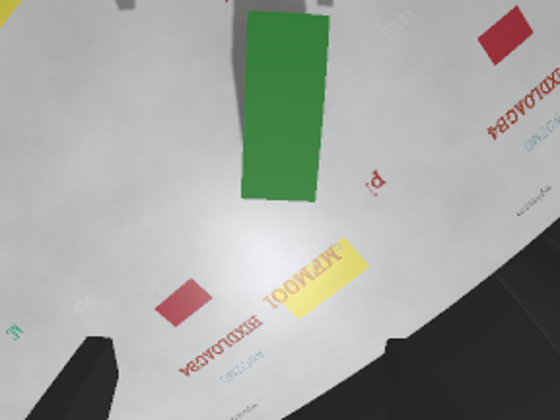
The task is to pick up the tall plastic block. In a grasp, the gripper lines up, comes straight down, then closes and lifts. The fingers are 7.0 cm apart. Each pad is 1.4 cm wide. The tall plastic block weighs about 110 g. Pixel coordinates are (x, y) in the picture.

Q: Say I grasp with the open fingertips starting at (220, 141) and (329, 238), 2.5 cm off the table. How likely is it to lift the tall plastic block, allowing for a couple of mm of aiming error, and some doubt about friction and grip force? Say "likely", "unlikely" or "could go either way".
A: unlikely
